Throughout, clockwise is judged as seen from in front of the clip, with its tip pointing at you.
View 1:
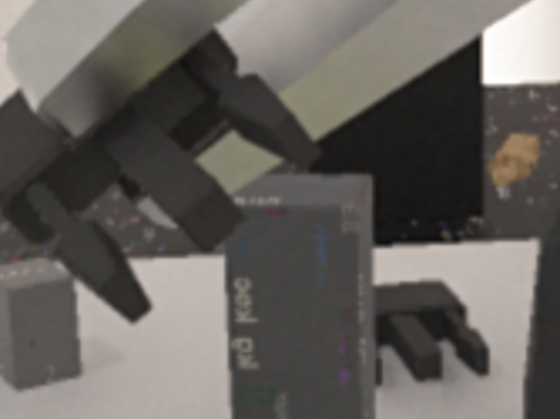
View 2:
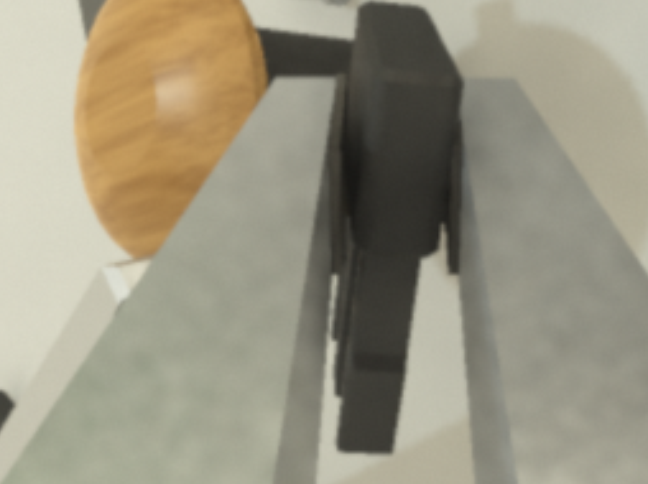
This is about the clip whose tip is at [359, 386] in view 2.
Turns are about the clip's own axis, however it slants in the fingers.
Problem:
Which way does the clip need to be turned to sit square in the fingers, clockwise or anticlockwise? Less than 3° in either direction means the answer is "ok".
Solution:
anticlockwise
